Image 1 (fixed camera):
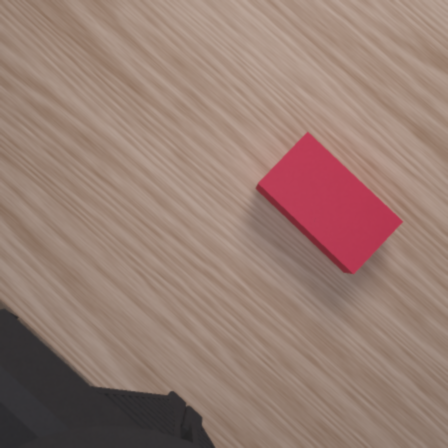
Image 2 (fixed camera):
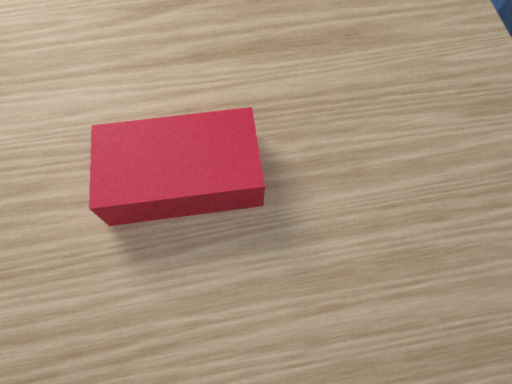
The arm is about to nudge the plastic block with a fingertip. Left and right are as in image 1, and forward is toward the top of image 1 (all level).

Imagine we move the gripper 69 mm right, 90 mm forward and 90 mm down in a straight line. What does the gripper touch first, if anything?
The plastic block
